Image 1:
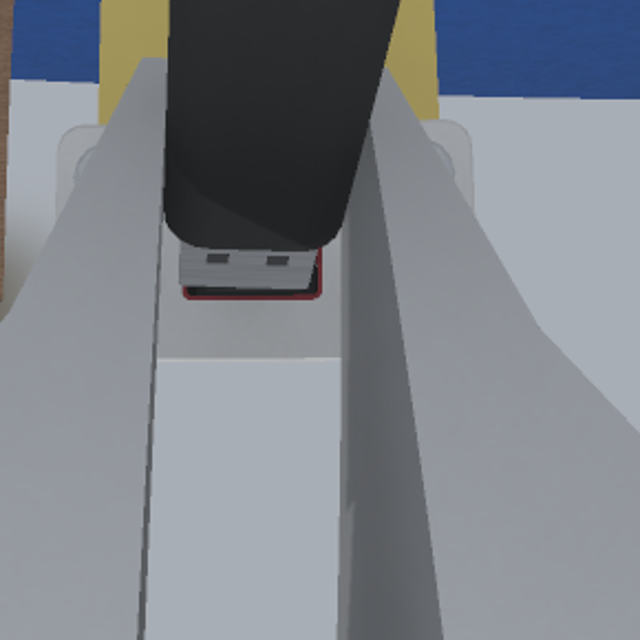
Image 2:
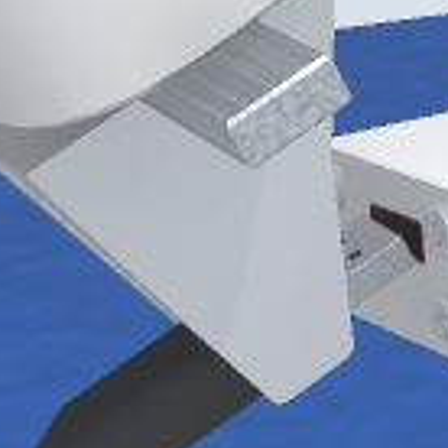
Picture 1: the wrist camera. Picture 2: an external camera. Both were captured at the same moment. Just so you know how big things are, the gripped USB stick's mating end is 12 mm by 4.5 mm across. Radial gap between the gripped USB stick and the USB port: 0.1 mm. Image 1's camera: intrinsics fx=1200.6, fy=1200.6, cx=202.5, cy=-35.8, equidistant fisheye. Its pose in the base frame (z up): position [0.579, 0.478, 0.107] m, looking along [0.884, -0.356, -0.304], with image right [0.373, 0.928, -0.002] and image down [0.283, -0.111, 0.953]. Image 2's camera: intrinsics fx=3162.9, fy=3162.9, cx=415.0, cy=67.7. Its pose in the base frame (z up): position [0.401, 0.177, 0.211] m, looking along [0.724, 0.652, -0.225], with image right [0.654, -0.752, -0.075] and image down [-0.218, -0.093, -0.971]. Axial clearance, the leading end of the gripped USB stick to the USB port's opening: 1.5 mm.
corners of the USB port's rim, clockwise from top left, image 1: [186, 245], [317, 244], [317, 294], [186, 295]
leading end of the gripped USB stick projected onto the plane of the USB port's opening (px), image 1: [244, 268]
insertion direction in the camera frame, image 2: [0.85, -0.18, 0.49]
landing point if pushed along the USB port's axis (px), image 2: [400, 235]
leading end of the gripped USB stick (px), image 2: [389, 238]
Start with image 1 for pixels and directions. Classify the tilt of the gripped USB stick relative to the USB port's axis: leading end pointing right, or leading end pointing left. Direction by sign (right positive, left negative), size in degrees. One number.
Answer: -6
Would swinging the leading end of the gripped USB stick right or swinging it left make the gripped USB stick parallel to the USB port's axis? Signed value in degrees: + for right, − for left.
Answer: 6
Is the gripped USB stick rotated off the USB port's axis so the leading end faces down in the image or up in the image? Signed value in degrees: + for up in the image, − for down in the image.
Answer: -25
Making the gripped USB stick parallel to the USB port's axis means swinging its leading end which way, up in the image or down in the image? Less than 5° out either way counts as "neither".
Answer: up
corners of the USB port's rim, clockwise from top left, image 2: [371, 205], [420, 224], [423, 261], [374, 241]
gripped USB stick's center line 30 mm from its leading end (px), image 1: [271, 73]
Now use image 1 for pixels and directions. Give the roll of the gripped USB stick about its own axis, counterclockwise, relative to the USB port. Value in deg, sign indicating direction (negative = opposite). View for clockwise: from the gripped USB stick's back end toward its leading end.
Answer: -1
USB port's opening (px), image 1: [251, 270]
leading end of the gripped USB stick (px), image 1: [243, 267]
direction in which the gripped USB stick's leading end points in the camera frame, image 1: [-0.04, 0.68, 0.74]
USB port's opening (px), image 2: [396, 233]
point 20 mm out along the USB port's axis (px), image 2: [259, 266]
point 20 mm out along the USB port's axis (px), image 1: [243, 256]
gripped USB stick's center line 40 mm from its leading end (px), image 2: [133, 421]
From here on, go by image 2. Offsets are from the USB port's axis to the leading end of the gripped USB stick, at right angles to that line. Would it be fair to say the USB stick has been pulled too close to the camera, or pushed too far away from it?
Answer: pulled
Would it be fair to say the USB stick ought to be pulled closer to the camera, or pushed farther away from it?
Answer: pushed
